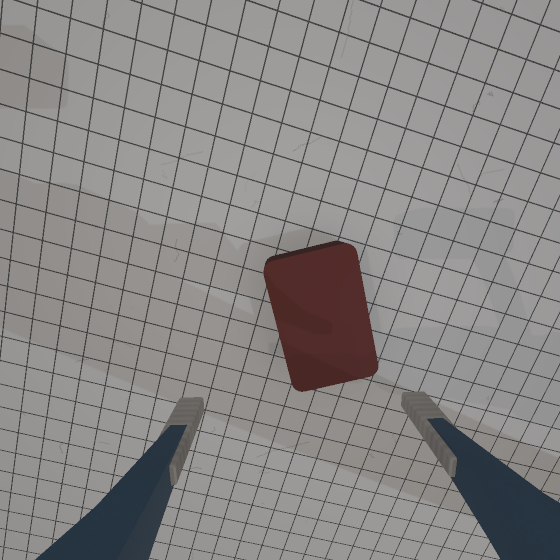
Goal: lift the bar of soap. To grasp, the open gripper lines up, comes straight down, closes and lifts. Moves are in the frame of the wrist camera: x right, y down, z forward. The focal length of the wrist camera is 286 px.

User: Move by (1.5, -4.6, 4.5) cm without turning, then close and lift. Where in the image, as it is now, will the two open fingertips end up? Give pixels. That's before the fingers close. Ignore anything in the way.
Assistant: (250, 288) and (393, 285)

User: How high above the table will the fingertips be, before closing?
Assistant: 1.4 cm

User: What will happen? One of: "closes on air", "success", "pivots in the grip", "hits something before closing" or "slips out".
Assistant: success

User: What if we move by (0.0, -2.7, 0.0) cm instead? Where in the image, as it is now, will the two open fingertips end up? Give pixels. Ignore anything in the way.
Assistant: (204, 338) and (400, 333)
